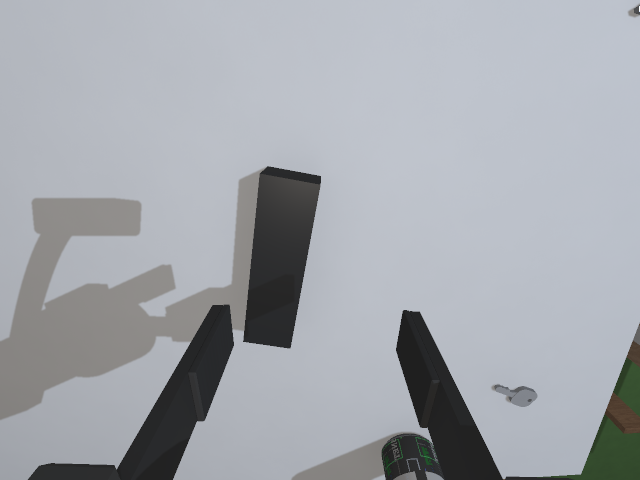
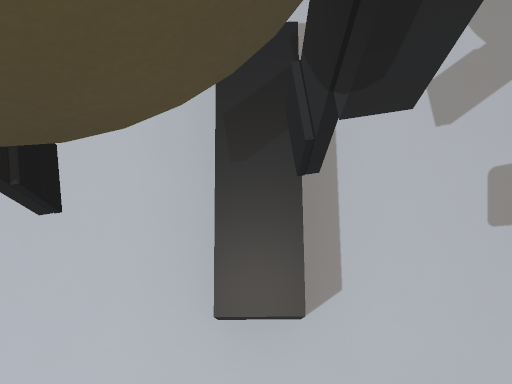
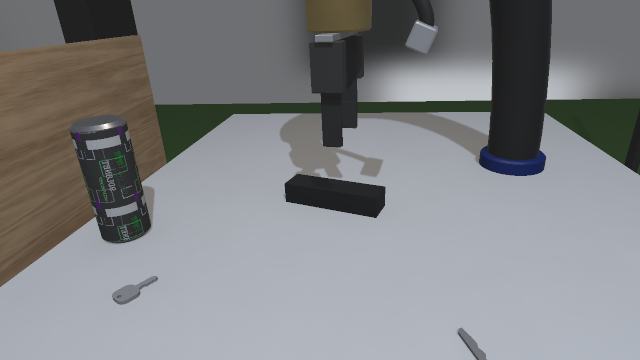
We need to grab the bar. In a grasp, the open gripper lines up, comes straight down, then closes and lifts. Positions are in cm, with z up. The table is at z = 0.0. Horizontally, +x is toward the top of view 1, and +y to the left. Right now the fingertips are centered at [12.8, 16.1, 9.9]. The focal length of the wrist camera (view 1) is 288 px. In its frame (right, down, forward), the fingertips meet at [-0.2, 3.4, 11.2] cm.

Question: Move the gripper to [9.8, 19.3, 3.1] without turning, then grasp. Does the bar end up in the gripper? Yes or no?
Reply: No
